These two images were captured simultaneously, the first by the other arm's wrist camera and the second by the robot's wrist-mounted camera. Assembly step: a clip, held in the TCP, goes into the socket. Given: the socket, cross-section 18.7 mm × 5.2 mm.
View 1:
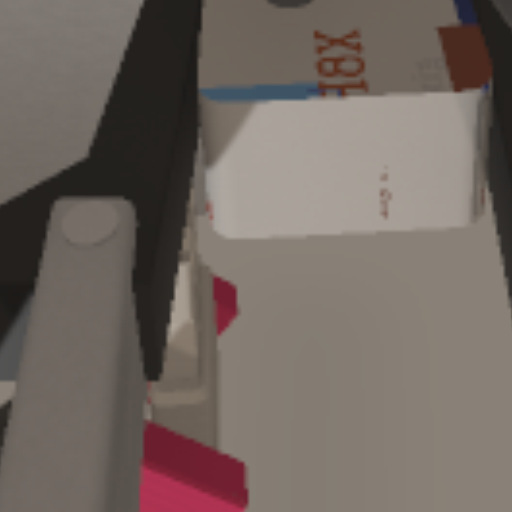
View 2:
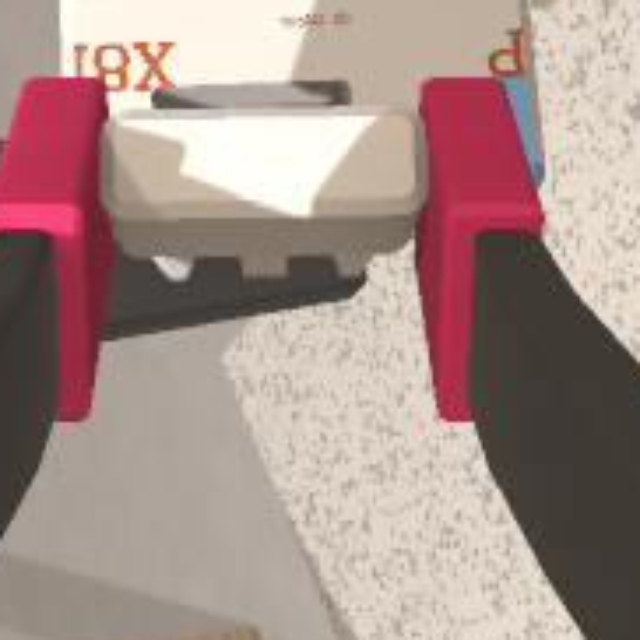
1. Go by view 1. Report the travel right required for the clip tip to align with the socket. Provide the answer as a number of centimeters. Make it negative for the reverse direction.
1.55
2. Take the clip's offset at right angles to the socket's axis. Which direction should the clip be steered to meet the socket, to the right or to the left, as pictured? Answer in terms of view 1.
It should be steered to the right.
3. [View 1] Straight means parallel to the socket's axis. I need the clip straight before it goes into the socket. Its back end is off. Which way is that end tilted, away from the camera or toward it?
Toward the camera.
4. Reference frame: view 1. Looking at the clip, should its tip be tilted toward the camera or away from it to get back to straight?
toward
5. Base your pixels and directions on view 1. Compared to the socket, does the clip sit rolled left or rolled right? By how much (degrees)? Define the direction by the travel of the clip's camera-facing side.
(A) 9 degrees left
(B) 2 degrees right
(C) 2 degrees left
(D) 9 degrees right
B
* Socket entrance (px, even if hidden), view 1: (295, 127)
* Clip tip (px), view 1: (171, 214)
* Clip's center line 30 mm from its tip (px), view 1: (188, 395)
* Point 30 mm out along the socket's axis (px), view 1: (302, 306)
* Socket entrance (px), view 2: (252, 109)
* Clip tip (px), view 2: (263, 250)
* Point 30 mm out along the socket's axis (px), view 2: (279, 12)
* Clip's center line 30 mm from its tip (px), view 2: (263, 172)
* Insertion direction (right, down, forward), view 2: [-0.07, 0.29, 0.95]
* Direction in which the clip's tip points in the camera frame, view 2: [0.00, 0.29, 0.96]
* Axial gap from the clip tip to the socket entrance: 1.19 cm
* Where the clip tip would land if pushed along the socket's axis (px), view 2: (254, 273)
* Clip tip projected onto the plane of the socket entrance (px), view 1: (163, 138)
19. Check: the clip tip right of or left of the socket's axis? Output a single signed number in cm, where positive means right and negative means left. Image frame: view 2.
0.01
